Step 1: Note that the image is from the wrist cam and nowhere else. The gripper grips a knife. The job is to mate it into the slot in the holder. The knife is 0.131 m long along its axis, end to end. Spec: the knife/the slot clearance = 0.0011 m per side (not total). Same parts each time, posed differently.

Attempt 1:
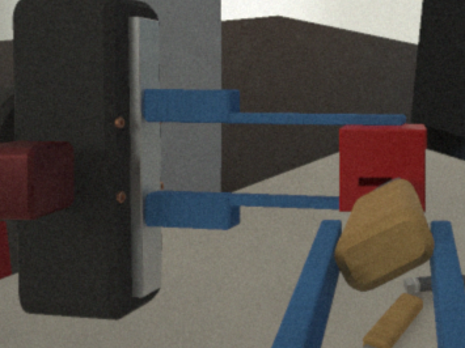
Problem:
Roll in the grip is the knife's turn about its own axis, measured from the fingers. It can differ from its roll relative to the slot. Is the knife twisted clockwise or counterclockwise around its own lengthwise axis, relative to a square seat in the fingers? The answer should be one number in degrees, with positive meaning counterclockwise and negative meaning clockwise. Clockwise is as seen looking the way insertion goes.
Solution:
26.8

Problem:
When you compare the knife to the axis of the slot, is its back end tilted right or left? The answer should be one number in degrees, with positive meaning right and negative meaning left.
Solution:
1.4

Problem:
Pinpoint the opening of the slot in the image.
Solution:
(375, 181)

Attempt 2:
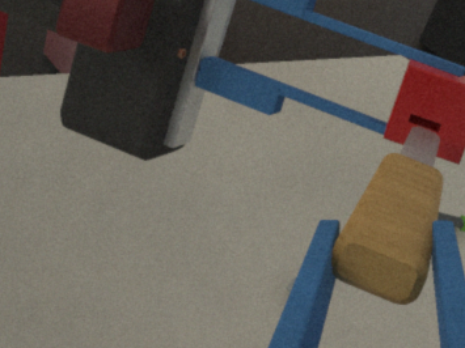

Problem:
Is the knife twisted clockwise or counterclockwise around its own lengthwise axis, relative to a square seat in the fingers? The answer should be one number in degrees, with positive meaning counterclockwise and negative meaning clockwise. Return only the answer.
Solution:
-20.8

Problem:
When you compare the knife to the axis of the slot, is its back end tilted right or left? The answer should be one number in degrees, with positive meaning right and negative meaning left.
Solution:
-5.0

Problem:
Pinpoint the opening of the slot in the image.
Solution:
(424, 123)

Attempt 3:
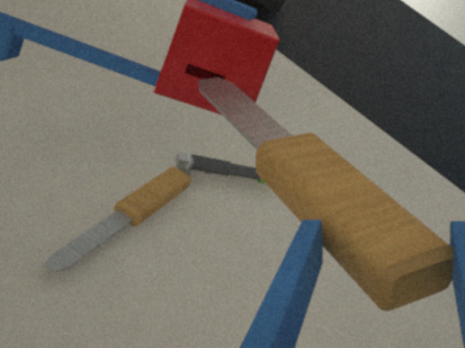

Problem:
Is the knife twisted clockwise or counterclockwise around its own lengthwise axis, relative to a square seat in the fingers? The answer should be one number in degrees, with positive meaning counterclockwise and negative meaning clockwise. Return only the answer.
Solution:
-4.7

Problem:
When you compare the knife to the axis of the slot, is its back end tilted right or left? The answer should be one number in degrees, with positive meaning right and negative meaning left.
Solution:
18.4

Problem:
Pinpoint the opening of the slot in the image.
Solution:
(205, 74)

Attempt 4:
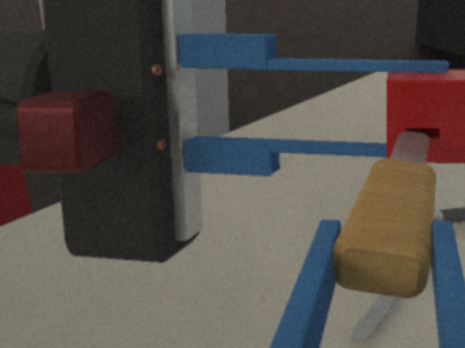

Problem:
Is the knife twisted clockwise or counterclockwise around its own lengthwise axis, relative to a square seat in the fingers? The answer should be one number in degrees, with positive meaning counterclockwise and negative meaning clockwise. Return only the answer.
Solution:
-7.2

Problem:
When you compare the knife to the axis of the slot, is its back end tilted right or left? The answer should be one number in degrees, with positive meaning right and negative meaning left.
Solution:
-3.9

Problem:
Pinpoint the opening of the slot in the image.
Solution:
(422, 133)

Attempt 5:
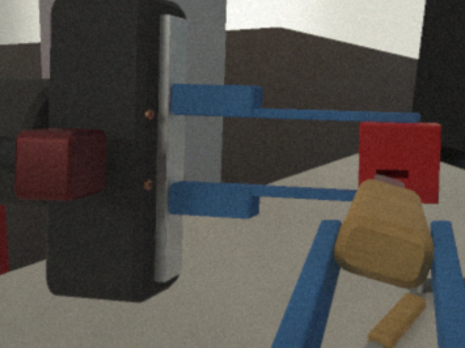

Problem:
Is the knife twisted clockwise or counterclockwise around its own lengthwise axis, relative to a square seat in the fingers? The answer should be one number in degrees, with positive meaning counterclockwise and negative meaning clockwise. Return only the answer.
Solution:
-16.3

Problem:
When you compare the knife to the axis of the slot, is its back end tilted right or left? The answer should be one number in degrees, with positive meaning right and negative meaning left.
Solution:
0.8

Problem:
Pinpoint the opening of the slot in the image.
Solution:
(392, 174)
